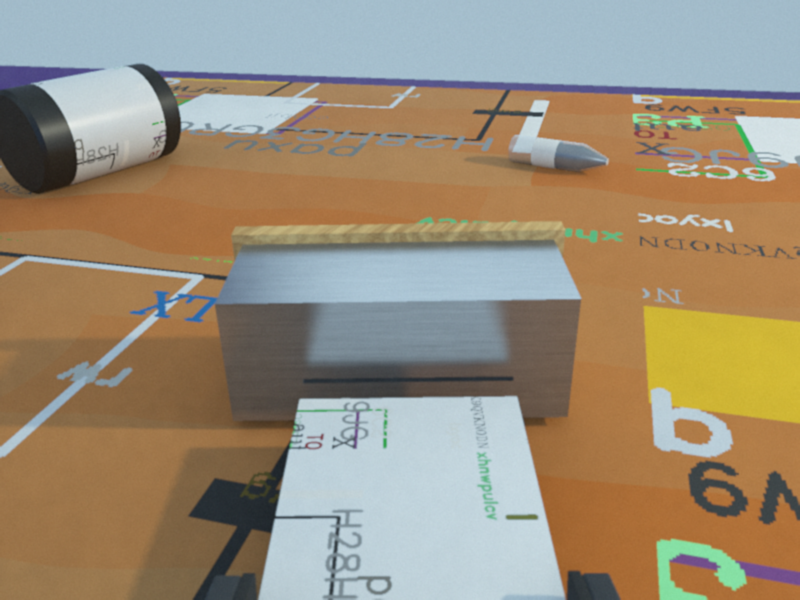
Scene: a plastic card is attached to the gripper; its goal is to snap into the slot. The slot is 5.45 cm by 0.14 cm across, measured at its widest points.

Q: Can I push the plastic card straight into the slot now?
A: Yes. It's lined up and straight, so guide it straight in.
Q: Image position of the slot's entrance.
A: [407, 379]
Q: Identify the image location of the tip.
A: [408, 398]
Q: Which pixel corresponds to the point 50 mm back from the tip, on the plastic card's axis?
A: [410, 556]
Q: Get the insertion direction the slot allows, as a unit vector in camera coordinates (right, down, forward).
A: [0.01, -0.47, 0.88]
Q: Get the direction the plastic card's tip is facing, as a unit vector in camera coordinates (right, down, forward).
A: [0.01, -0.47, 0.88]
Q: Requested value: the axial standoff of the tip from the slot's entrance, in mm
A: 8 mm
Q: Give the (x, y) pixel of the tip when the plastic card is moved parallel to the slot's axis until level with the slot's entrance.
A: [407, 379]
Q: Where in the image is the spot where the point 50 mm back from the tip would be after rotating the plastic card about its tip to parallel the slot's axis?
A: [410, 556]
